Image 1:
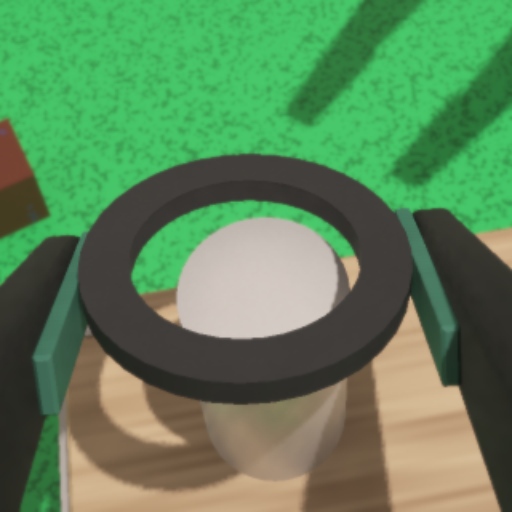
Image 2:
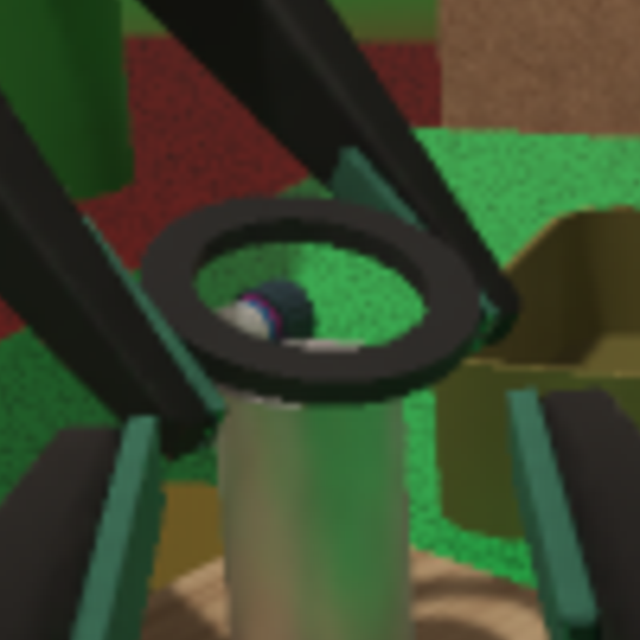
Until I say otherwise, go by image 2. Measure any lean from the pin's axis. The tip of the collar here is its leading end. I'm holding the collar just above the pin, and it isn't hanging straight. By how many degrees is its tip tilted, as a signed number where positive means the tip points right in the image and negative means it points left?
-9.1°
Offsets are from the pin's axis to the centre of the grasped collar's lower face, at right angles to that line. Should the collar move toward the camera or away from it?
toward
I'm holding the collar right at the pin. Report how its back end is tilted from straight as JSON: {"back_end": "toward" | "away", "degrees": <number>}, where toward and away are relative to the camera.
{"back_end": "toward", "degrees": 15.8}
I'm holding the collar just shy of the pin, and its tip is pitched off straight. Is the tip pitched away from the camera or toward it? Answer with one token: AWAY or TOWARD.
AWAY
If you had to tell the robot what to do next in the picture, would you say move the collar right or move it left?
I'd say move it left.
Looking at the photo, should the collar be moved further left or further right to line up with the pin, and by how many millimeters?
Further left, 1 mm
